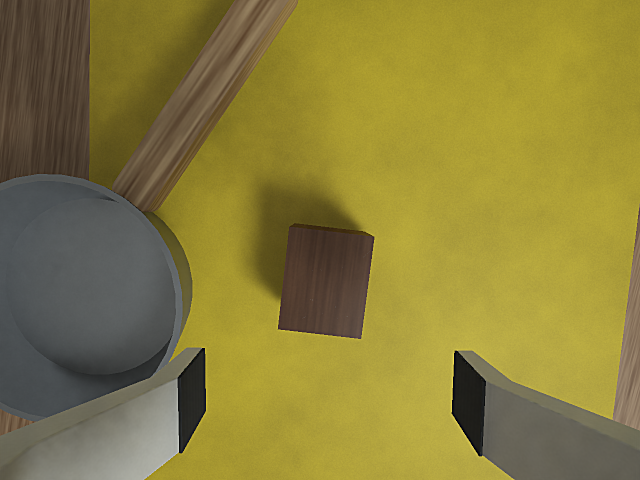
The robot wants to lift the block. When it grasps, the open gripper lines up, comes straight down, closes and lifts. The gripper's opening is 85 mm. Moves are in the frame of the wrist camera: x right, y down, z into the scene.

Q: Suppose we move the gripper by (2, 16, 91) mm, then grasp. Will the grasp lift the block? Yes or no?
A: No

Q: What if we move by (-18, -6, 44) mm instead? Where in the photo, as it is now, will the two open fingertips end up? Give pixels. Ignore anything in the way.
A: (194, 332) and (379, 334)

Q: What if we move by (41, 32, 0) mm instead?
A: (325, 472) and (572, 475)

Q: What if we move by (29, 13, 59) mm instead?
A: (299, 363) and (470, 365)

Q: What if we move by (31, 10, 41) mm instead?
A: (301, 367) and (489, 369)

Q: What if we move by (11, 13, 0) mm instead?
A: (238, 416) and (485, 419)

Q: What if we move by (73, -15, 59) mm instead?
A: (387, 306) and (558, 308)

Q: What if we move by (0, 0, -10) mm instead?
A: (196, 390) and (463, 393)

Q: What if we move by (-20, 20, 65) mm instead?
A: (205, 372) and (370, 374)
